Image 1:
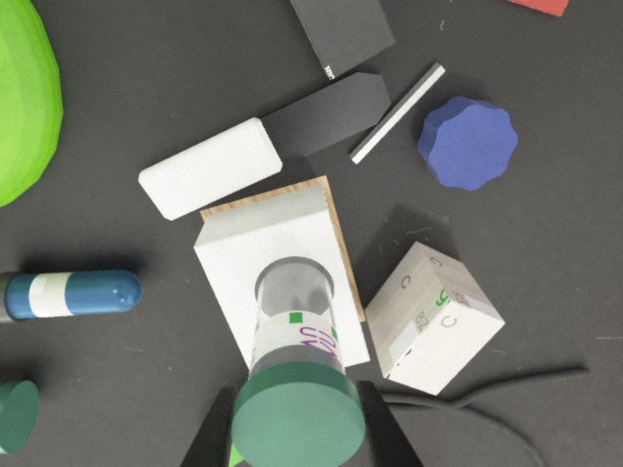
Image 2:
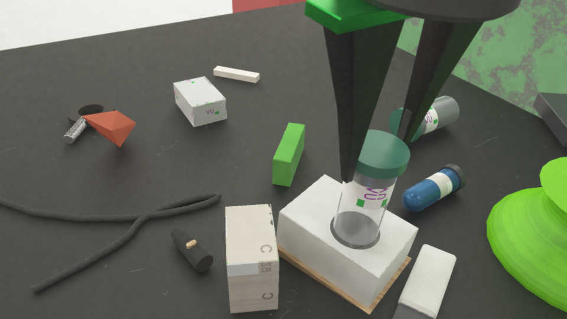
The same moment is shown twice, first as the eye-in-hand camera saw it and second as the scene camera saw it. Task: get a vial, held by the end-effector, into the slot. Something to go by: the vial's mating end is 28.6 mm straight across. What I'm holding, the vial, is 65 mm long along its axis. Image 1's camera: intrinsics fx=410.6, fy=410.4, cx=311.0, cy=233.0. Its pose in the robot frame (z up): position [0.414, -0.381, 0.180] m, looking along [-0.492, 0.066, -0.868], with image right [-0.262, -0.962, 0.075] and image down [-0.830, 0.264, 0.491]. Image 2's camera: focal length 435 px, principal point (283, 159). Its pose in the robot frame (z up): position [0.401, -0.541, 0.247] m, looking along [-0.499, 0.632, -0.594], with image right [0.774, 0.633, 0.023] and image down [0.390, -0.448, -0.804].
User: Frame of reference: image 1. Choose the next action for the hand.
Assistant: It's lined up and straight, so guide it straight in.
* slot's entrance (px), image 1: (294, 291)
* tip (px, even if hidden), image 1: (294, 293)
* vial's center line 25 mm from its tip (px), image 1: (295, 333)
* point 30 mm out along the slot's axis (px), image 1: (296, 340)
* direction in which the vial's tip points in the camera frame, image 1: [-0.05, -0.42, 0.91]
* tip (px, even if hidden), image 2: (355, 228)
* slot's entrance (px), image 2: (355, 229)
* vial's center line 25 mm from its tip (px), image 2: (363, 200)
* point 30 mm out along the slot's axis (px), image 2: (364, 195)
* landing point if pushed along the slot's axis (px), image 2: (355, 229)
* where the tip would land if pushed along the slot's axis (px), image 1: (294, 291)
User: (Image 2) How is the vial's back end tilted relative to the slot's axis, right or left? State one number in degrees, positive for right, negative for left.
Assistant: 0
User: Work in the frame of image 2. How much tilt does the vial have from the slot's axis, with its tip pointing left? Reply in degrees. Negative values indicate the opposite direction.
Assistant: 0
